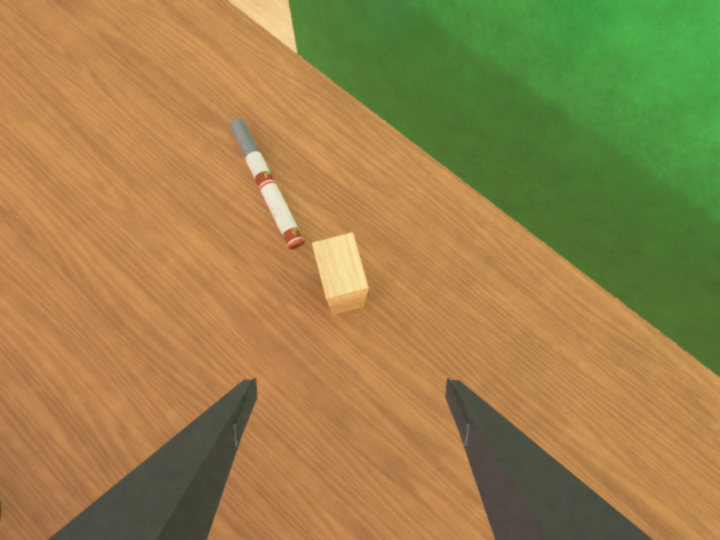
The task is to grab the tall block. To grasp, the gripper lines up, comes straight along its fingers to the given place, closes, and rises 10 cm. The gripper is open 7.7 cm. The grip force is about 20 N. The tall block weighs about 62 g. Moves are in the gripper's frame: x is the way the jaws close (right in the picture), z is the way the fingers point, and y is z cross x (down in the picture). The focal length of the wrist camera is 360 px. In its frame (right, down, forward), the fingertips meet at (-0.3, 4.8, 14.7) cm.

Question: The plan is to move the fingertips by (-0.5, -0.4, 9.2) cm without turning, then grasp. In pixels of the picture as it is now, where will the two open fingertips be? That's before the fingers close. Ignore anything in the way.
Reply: (284, 298) and (402, 299)

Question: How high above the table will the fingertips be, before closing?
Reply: 9.1 cm

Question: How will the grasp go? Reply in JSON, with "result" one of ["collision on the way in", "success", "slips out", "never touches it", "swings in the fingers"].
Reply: {"result": "never touches it"}

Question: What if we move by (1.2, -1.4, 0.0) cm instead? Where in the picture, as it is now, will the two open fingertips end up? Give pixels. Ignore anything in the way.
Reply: (285, 356) and (478, 357)

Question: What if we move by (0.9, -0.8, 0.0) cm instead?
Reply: (278, 369) and (469, 370)

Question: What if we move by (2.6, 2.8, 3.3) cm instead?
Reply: (326, 396) and (474, 396)
